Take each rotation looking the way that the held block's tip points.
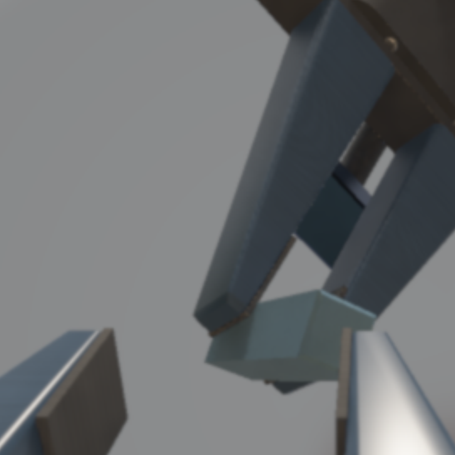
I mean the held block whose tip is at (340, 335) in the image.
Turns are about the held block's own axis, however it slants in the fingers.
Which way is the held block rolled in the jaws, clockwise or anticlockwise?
clockwise
